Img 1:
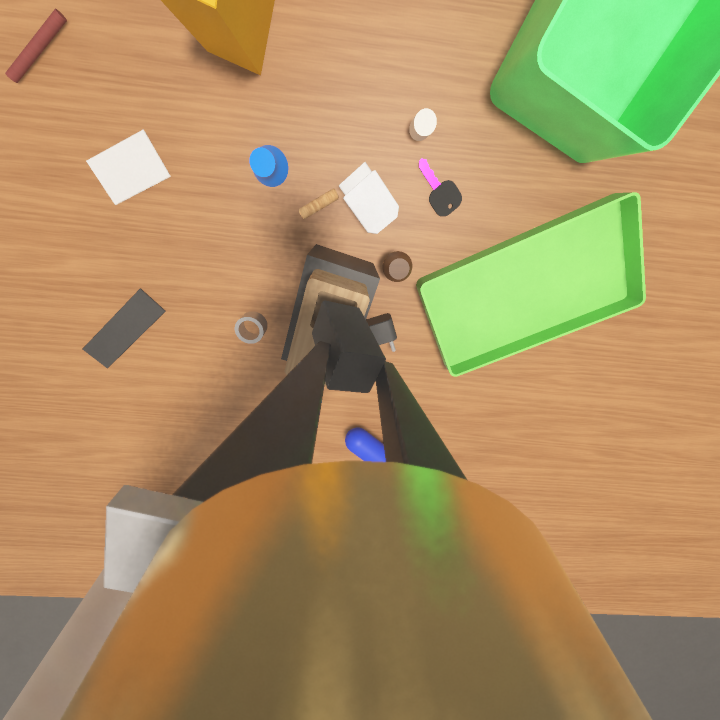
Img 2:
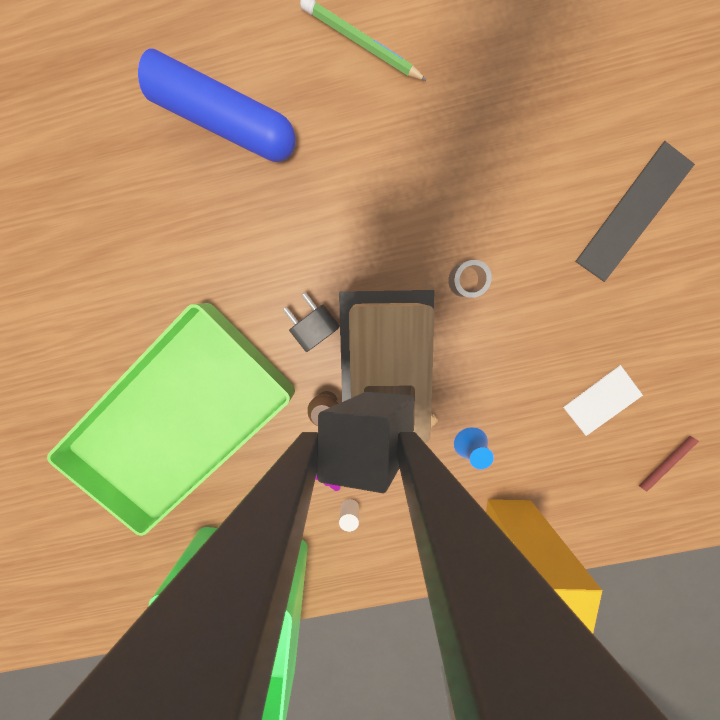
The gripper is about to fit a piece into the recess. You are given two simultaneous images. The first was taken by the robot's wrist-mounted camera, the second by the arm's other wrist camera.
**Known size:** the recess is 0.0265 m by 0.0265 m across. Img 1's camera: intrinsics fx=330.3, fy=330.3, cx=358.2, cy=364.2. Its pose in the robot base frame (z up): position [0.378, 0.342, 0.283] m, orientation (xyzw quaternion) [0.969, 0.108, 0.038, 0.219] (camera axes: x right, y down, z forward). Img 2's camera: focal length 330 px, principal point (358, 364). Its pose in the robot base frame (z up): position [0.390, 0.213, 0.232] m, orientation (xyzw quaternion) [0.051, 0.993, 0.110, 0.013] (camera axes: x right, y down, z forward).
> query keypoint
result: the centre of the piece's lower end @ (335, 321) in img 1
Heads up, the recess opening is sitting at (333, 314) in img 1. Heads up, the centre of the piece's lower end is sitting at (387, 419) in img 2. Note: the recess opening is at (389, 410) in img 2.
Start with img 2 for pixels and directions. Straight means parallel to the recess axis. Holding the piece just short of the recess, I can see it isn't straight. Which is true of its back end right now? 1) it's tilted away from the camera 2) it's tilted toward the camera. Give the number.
2

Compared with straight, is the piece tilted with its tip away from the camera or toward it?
It's tilted with its tip away from the camera.

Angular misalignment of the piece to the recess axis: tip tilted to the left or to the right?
right

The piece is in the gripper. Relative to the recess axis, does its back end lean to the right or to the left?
left
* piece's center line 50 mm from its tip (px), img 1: (355, 371)
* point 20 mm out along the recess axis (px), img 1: (332, 324)
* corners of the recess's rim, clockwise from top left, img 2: (363, 386), (415, 385), (414, 433), (364, 433)
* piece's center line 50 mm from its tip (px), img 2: (353, 449)
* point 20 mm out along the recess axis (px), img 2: (392, 425)
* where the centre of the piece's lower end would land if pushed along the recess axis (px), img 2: (385, 410)
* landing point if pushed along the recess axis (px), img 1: (336, 315)

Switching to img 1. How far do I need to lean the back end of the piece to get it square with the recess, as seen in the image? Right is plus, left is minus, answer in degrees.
-16°

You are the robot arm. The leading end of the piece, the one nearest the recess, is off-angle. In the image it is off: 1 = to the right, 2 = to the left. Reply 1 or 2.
2
